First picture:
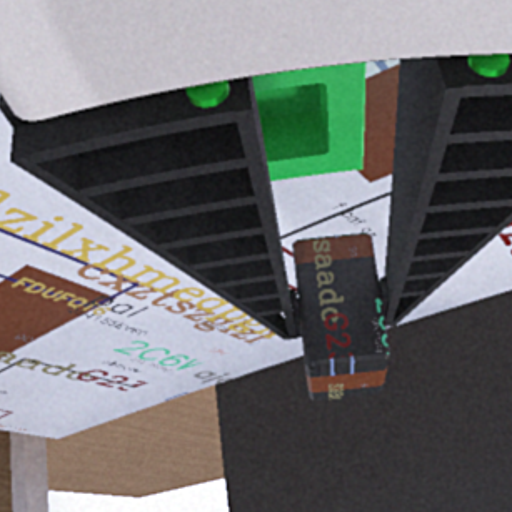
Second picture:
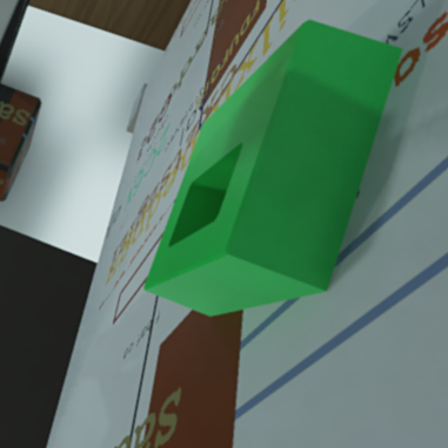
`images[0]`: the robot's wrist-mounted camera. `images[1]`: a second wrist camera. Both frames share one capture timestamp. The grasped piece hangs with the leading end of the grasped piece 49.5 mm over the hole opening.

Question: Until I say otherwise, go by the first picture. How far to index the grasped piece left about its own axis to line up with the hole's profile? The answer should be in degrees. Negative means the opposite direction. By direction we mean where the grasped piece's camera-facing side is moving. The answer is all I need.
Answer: 0
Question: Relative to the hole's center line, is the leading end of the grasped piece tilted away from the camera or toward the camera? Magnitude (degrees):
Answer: Toward, 1 deg
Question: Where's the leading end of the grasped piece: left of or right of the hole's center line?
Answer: Right
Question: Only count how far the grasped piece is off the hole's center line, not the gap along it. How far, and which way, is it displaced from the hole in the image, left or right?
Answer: 4 mm right
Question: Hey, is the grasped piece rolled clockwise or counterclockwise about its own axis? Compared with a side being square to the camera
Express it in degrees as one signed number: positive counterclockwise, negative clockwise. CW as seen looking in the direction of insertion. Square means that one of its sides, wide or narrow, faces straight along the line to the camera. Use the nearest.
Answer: -3
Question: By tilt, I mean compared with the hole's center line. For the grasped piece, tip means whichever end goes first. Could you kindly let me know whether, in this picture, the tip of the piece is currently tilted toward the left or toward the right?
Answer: The tip is tilted toward the right.
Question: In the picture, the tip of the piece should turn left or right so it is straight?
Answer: left
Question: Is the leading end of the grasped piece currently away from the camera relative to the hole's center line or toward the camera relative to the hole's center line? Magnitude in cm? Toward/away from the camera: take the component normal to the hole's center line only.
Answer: Away, 0.4 cm
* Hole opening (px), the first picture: [293, 124]
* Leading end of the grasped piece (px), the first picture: [332, 264]
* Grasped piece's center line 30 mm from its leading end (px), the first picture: [344, 363]
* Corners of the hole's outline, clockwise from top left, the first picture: [251, 92], [326, 82], [329, 153], [265, 162]
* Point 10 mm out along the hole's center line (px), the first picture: [297, 149]
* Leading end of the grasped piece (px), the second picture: [22, 155]
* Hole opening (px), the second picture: [202, 199]
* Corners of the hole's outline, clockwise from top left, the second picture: [190, 183], [244, 139], [216, 219], [167, 248]
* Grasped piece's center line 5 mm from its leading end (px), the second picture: [6, 149]
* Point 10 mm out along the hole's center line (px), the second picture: [166, 186]
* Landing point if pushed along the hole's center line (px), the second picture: [191, 217]
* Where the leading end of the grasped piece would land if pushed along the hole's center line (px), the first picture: [308, 130]
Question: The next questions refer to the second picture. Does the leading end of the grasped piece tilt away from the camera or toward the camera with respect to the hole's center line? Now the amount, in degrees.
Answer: Toward, 1 deg
